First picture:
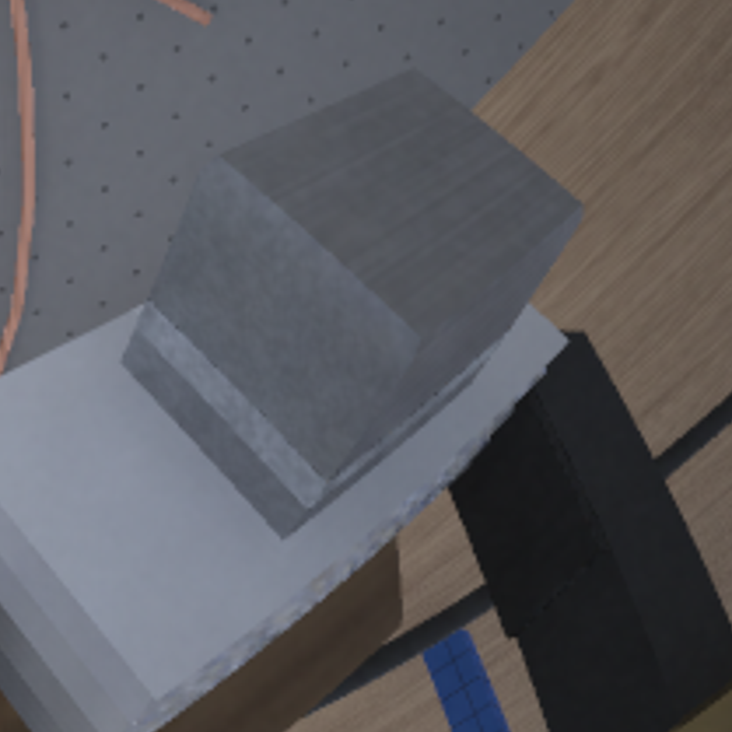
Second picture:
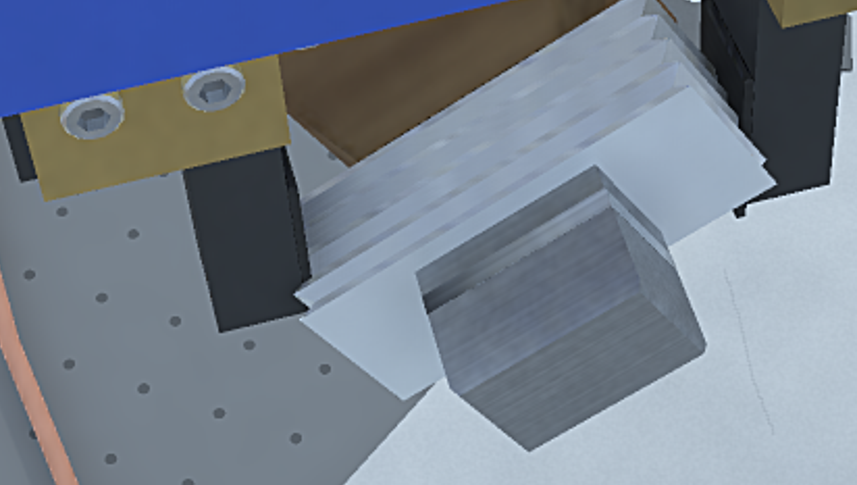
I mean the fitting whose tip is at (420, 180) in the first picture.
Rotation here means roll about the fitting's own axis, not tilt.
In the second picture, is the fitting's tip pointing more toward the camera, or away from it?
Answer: toward

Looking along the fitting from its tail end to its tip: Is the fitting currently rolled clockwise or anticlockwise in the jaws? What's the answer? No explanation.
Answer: clockwise

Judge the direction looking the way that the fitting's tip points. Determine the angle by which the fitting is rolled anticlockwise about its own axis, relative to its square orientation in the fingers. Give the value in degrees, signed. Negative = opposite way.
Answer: -29
